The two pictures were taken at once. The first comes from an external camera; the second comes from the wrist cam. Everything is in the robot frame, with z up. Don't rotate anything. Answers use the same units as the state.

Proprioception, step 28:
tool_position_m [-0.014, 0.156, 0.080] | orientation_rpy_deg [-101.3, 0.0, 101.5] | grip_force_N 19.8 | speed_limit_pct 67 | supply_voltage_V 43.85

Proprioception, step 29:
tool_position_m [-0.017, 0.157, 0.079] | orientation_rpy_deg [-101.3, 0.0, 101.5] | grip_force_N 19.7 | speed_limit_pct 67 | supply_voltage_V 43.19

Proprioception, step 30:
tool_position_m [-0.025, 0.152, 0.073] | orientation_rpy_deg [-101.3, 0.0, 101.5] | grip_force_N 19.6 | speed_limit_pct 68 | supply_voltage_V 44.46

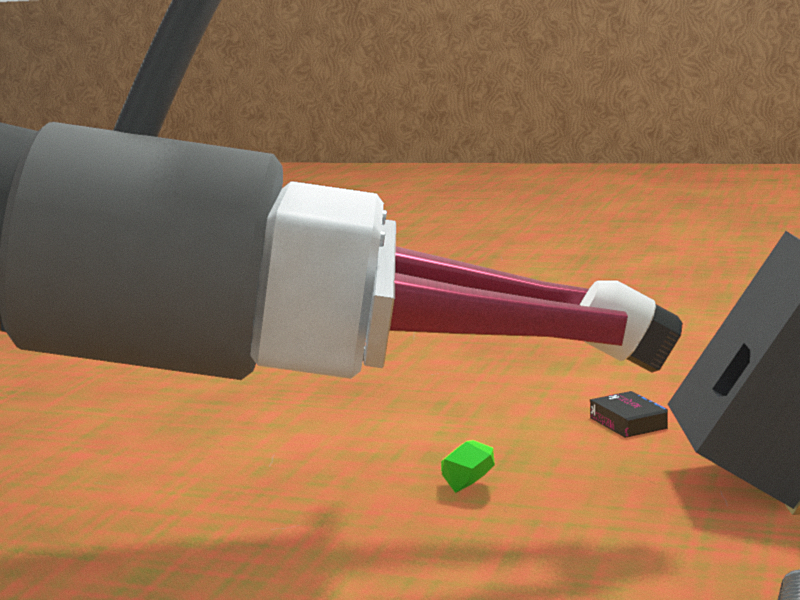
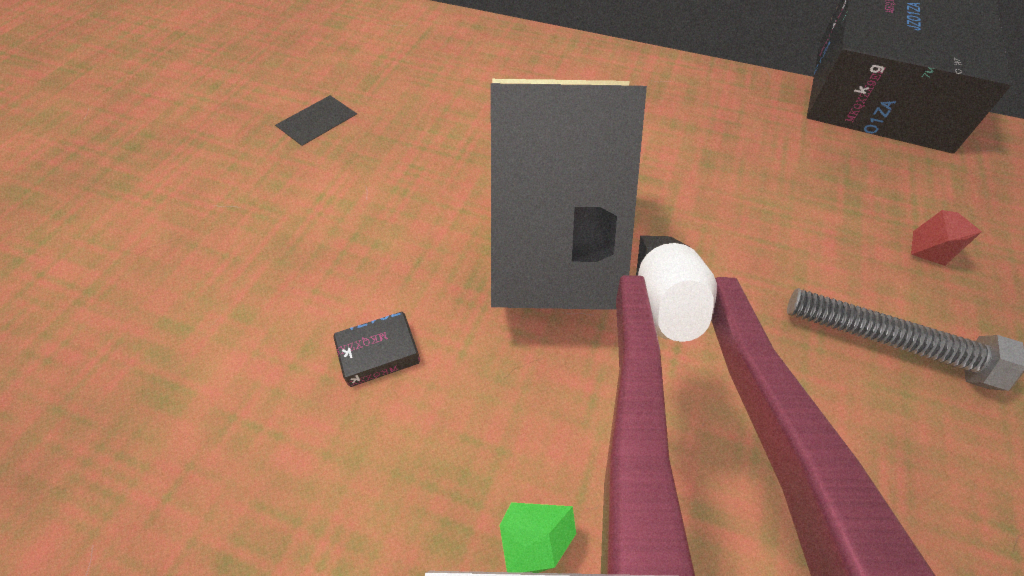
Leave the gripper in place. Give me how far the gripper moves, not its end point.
[0.000, 0.000, 0.000]
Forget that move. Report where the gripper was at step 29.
[-0.017, 0.157, 0.079]
